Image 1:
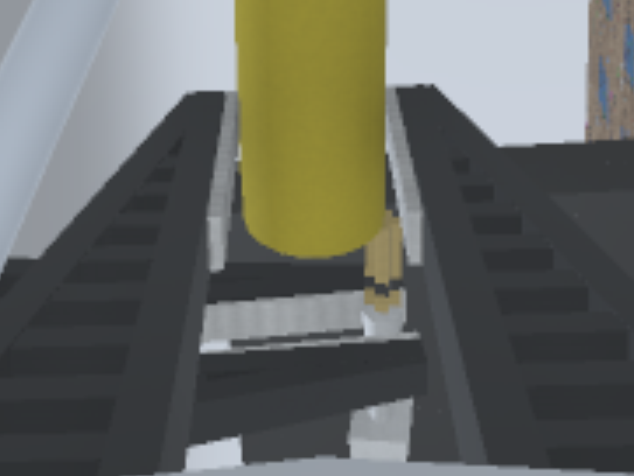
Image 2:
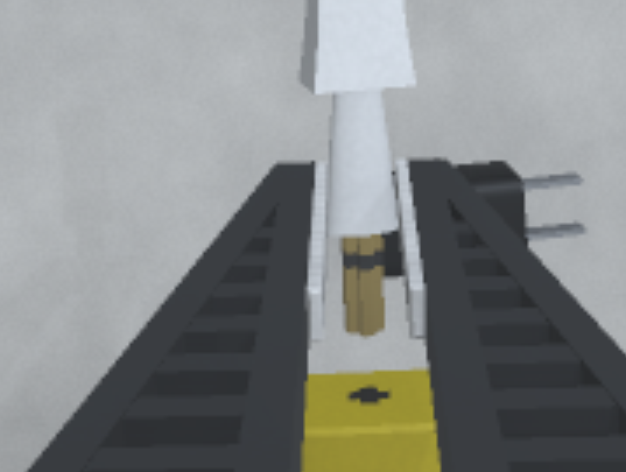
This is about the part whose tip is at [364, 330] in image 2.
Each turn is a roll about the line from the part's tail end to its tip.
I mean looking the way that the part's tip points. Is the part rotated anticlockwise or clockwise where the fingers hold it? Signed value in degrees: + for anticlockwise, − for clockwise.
15
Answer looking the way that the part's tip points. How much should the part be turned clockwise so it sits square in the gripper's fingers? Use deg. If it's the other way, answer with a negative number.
15
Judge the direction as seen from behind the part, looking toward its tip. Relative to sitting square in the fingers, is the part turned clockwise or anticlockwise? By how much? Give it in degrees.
15° anticlockwise
